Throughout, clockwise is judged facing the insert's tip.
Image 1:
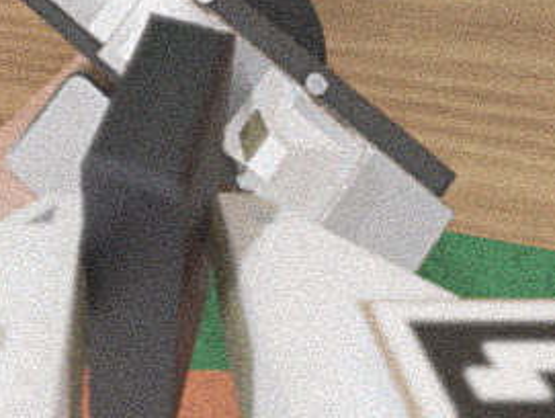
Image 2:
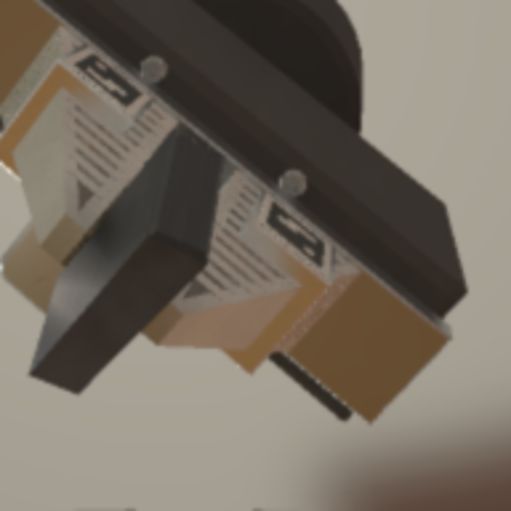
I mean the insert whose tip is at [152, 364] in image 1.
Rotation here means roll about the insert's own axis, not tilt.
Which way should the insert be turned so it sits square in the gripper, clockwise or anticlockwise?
Clockwise
